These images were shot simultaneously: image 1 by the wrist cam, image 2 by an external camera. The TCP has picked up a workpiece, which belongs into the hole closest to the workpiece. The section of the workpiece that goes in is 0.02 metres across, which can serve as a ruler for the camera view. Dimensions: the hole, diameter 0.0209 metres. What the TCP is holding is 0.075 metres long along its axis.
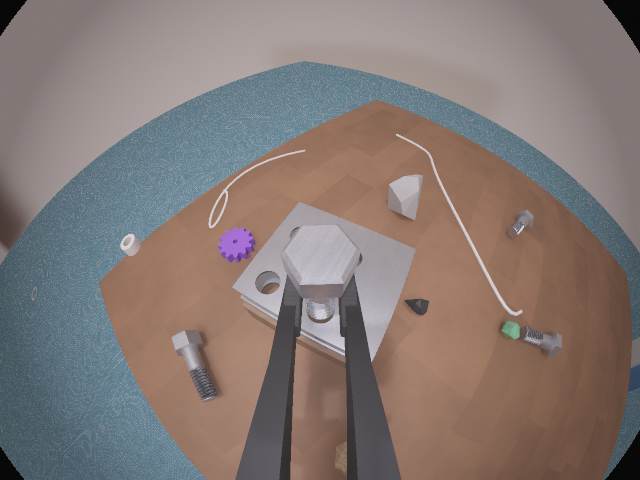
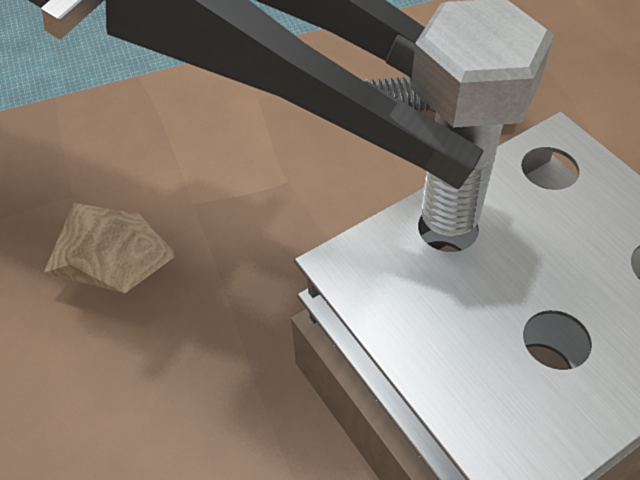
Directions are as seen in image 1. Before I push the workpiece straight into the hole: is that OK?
Yes. It's lined up and straight, so guide it straight in.
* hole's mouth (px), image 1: (320, 310)
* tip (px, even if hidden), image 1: (320, 307)
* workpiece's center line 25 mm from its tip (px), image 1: (320, 294)
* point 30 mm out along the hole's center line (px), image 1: (320, 295)
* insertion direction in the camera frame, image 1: [0.02, 0.58, 0.82]
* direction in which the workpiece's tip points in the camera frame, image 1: [0.02, 0.58, 0.82]
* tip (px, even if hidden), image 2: (450, 214)
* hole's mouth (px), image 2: (448, 227)
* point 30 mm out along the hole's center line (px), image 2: (459, 169)
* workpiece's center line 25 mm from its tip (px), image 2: (460, 164)
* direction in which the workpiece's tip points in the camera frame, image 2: [0.02, 0.59, 0.81]
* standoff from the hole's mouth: 0.007 m
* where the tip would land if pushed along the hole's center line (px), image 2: (447, 227)
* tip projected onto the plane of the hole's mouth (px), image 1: (320, 310)
